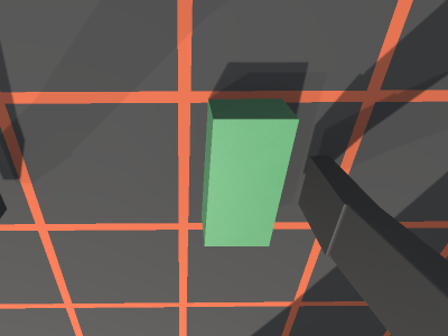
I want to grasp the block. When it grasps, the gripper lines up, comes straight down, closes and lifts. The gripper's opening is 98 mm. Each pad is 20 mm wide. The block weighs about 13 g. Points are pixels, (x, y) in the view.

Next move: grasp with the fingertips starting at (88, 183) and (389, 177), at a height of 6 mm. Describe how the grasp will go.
It's held firmly, and lifts cleanly.
